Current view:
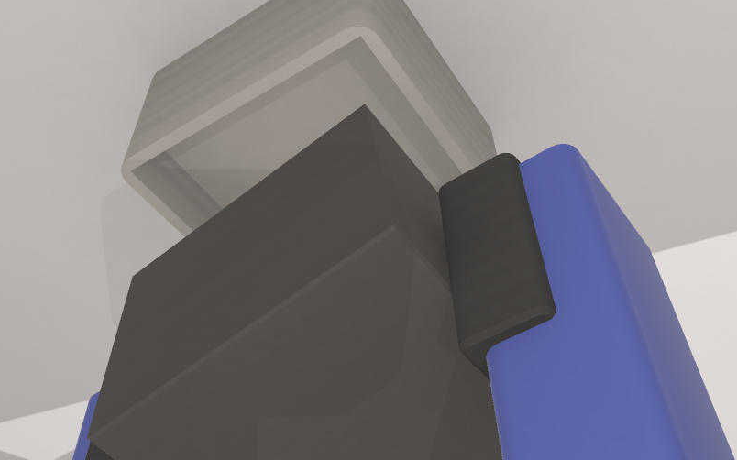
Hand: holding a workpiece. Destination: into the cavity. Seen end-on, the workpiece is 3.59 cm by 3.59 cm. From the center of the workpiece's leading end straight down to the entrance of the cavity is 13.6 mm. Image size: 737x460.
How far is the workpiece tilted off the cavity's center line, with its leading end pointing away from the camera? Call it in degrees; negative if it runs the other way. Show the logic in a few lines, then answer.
If it were straight, the workpiece would be seen about 46° from end-on
It's seen about 34° from end-on
Its back end leans 46 - 34 = 12° nearer to the camera, so its leading end points further from the camera
Answer: 12
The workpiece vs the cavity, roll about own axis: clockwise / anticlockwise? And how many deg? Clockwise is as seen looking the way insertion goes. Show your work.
Across its leading end, its midline runs from [229, 362] to [452, 209]
Matched to the cavity, that would run from [224, 357] to [456, 215]
So it's rolled about 3° anticlockwise
Answer: 3° anticlockwise
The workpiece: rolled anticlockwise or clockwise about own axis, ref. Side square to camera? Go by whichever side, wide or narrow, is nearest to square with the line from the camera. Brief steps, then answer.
Across its leading end, its midline runs from [229, 362] to [452, 209]
Square to the camera, that would run from [195, 304] to [476, 272]
So it's rolled about 32° anticlockwise
Answer: anticlockwise
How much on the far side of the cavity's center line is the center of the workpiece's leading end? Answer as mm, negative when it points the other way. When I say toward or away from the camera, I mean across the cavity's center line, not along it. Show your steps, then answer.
Leading end at [336, 288], cavity at [321, 200]
Gap along the axis ≈ 13.6 mm
Pushed straight in, it lands at [338, 218]
Its miss has a component of 16.9 px further from the camera
Scale that way ≈ 5.47 px/mm
Offset = 16.9 / 5.47 = 3.1 mm
Answer: 3.1
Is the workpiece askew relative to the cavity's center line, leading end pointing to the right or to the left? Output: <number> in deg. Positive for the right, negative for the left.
-4
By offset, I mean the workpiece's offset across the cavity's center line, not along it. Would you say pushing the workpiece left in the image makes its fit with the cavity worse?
No
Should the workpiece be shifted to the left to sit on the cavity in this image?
Yes
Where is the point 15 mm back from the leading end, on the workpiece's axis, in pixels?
[345, 364]
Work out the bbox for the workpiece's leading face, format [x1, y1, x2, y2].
[133, 102, 528, 439]
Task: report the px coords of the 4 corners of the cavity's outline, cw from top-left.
[130, 171], [360, 35], [503, 228], [292, 325]
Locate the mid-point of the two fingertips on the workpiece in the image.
[346, 326]
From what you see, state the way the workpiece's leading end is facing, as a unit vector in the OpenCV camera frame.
[-0.07, -0.45, 0.89]
